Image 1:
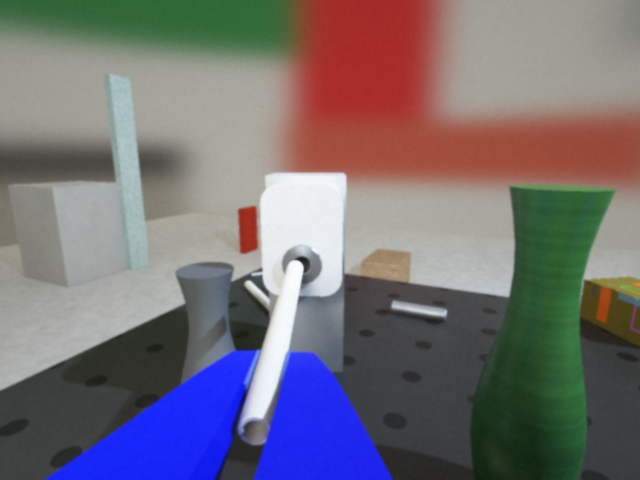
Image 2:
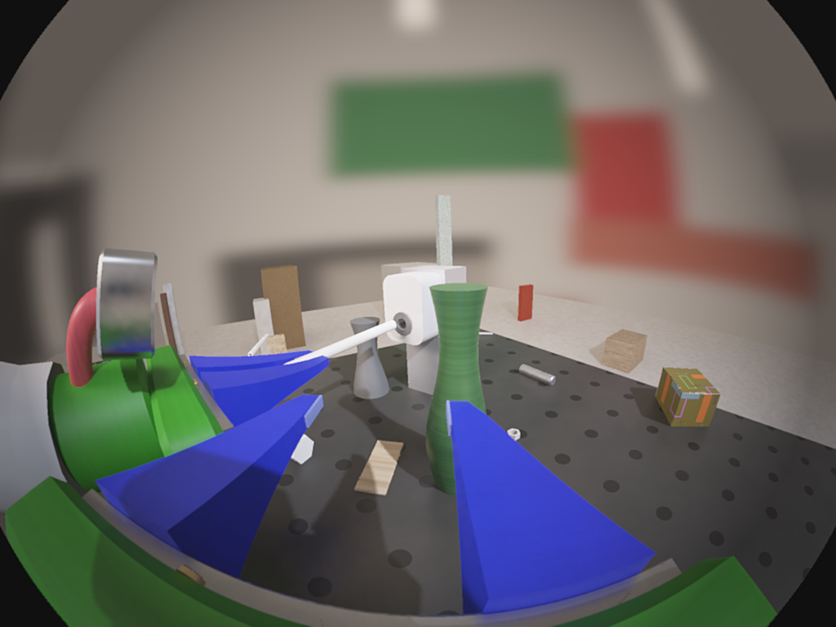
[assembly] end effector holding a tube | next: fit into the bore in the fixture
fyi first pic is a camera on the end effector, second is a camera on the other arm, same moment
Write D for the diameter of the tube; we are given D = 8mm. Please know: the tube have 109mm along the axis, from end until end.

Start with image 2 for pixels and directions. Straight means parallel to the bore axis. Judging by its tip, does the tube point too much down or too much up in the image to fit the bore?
up

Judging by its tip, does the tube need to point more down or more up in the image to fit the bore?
down

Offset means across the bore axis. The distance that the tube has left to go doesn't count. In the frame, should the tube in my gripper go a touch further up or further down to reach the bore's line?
down

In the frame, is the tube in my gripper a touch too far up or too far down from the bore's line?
up

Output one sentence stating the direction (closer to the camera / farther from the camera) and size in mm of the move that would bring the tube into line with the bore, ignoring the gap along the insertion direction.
Move it 2.1 mm closer to the camera.
